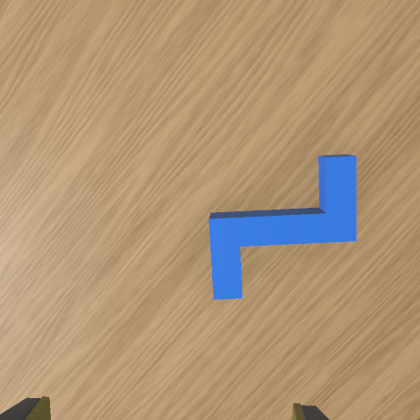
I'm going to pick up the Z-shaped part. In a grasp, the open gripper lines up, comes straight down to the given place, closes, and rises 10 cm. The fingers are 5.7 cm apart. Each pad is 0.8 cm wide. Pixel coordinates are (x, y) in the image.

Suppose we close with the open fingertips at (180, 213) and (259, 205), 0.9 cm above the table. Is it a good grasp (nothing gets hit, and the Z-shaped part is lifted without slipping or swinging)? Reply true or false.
false
